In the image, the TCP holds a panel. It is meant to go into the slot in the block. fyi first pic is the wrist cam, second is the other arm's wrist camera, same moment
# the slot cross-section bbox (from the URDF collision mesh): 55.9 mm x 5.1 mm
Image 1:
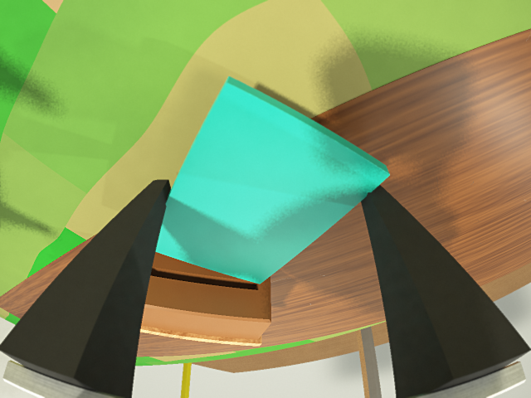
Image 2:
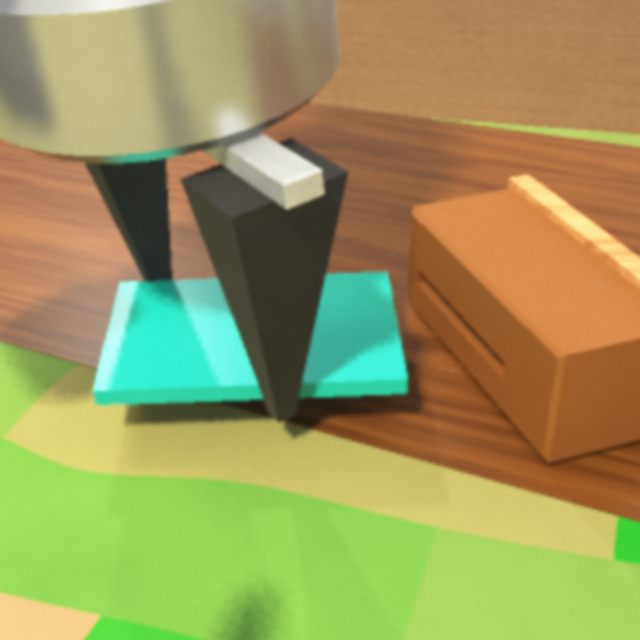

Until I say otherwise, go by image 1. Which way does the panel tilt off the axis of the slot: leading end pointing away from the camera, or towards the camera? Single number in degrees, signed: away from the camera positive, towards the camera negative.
0

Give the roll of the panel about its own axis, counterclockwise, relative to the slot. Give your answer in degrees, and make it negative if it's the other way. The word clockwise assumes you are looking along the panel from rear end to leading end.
-1

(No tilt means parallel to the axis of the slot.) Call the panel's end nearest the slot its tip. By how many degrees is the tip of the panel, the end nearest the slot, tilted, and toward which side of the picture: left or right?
17° to the left

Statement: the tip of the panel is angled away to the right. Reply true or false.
false

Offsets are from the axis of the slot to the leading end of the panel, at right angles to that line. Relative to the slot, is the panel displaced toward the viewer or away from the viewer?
Toward the viewer

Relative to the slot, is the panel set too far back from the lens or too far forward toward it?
Too far forward toward the lens, 1.4 mm.

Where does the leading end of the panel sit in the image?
(206, 264)

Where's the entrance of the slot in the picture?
(204, 279)

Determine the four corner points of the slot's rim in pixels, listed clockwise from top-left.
(151, 266), (258, 281), (258, 290), (149, 275)

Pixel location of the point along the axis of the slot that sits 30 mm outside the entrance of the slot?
(208, 248)

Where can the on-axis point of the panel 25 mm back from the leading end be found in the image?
(229, 236)

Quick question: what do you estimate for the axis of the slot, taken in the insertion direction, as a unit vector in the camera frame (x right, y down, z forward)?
[-0.23, 0.67, 0.71]

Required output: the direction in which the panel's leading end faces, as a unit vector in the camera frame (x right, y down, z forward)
[-0.51, 0.59, 0.62]

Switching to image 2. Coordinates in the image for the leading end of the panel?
(396, 327)

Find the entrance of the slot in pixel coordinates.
(456, 319)

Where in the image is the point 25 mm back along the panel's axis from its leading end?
(308, 331)

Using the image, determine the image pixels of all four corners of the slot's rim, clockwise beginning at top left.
(417, 268), (504, 362), (502, 378), (416, 282)

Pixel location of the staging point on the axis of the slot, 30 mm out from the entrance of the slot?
(358, 340)

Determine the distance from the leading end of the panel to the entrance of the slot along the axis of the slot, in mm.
18.5

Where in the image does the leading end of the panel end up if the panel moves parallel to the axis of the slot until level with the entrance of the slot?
(456, 315)

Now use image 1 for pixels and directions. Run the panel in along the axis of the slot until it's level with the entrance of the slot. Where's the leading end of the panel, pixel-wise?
(204, 281)

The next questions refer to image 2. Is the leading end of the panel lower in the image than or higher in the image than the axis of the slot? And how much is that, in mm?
1.2 mm higher
